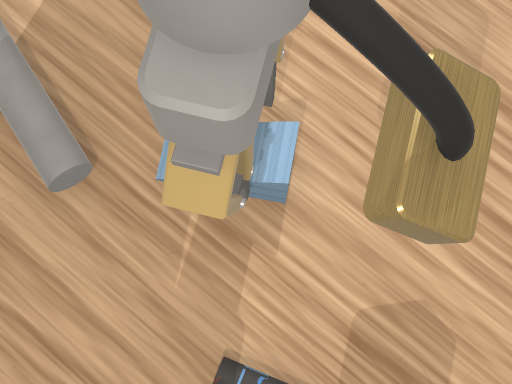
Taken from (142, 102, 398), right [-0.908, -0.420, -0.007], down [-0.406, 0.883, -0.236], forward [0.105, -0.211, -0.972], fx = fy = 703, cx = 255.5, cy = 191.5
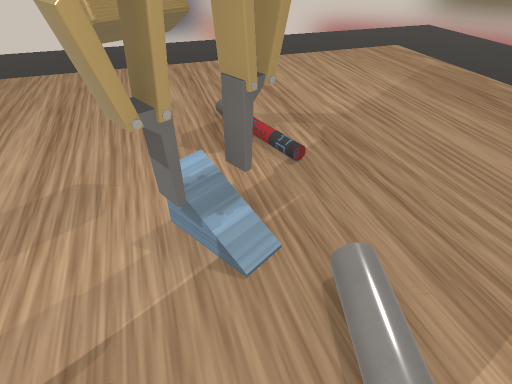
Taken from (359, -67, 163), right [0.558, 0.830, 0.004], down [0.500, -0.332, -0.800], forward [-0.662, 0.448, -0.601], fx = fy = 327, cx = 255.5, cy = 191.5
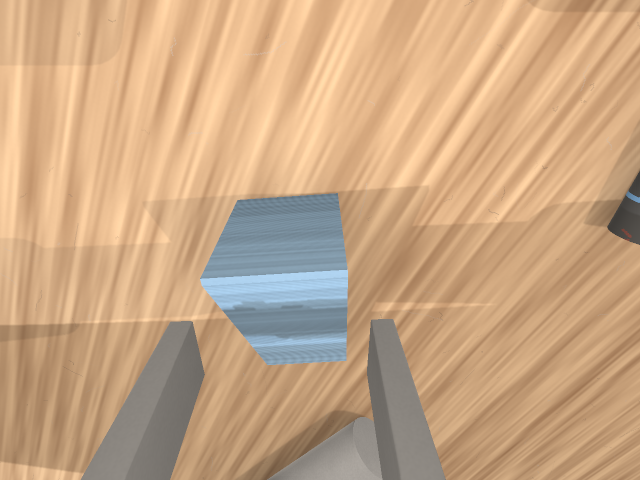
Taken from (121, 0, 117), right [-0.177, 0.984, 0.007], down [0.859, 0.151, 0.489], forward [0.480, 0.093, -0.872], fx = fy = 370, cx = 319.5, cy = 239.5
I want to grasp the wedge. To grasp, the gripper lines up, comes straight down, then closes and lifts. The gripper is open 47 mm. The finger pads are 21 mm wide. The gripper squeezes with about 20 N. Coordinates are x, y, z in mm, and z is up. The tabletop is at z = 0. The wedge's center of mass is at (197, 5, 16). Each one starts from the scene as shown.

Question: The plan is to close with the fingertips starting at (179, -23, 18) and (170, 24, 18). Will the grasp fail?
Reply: No.

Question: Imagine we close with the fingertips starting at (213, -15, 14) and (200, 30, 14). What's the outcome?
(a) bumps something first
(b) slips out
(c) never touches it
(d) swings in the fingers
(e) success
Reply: e

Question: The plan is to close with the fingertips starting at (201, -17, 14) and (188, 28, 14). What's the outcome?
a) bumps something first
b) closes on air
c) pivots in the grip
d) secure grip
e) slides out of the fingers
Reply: d

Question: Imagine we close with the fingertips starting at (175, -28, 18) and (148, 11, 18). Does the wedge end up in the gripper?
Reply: No

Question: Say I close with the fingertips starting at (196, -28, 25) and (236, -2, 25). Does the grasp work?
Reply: No.
